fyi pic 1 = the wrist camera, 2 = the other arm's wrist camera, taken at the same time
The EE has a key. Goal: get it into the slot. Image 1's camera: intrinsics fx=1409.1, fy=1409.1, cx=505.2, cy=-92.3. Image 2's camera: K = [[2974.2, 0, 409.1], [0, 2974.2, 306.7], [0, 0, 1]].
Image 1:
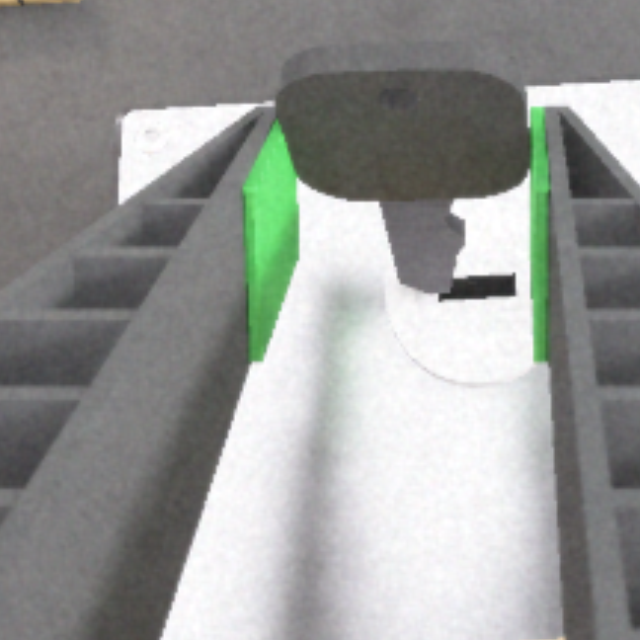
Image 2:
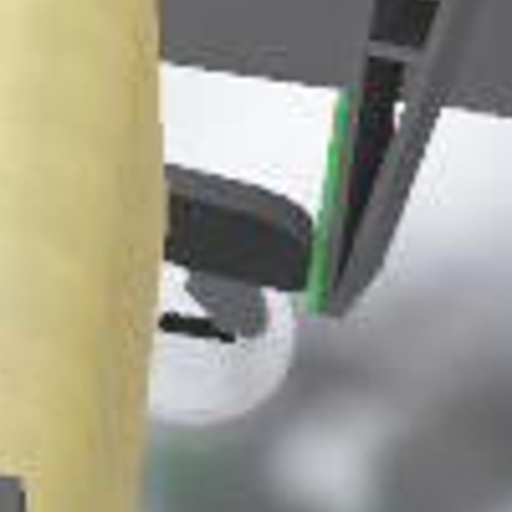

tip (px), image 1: (439, 285)
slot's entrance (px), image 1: (476, 287)
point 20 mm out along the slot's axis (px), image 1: (475, 245)
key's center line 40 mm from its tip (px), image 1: (402, 101)
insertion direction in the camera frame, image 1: [-0.01, 0.47, 0.88]
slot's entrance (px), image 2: (198, 327)
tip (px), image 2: (233, 325)
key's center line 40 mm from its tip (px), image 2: (196, 208)
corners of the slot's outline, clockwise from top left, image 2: (162, 310), (240, 324), (234, 344), (155, 331)
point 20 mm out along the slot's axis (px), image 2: (180, 234)
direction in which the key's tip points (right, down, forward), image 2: [0.04, 0.31, 0.95]
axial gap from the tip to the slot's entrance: 2 mm
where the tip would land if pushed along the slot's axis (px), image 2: (235, 334)
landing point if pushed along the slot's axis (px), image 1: (439, 289)
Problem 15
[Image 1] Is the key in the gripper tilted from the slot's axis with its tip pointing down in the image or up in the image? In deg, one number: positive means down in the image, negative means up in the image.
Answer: 13
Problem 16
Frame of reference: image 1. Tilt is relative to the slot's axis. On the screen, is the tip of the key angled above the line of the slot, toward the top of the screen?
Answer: No
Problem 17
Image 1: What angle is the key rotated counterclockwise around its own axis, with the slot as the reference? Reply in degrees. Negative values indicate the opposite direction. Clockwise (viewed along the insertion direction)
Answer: -4
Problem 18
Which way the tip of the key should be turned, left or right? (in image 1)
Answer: It should be turned to the left.
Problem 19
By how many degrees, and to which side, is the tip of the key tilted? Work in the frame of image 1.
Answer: 4° to the right
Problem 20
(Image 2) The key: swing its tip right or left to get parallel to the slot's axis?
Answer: left
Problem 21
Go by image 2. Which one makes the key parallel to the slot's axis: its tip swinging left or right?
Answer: left
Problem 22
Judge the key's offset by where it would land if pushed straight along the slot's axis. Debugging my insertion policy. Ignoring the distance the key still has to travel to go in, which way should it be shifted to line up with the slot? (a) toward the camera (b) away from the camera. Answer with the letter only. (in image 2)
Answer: b
